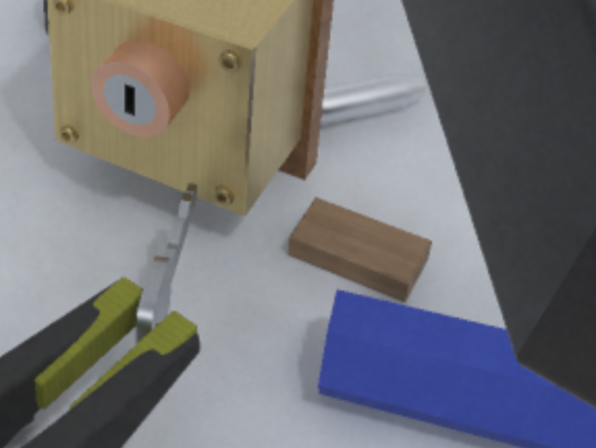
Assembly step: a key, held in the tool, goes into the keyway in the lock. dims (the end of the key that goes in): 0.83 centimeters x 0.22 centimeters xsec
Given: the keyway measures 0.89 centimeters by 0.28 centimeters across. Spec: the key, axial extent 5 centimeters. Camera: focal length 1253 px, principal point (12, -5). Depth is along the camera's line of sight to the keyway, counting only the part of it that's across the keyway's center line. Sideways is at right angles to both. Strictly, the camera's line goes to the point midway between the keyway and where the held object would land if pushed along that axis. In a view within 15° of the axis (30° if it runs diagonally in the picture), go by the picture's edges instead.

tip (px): (192, 187)
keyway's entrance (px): (129, 99)
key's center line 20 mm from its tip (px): (174, 245)
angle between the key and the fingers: 27 degrees
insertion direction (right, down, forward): [0.56, -0.50, 0.66]
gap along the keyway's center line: 0 mm
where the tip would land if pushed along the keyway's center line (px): (193, 186)
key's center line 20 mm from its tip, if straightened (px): (152, 240)
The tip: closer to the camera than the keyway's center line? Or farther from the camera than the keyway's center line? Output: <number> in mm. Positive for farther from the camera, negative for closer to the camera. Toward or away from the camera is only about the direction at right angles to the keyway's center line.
9
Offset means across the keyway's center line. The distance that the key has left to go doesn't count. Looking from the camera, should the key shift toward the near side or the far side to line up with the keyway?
Near side
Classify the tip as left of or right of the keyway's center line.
right
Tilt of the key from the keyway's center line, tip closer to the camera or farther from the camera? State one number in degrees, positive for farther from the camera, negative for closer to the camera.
9
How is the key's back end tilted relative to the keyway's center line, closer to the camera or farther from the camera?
closer
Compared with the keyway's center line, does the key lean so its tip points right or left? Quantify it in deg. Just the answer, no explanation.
13 degrees left
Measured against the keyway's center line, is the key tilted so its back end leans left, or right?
right
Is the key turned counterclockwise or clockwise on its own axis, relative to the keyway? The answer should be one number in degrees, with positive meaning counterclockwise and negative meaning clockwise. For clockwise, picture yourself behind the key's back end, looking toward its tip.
0
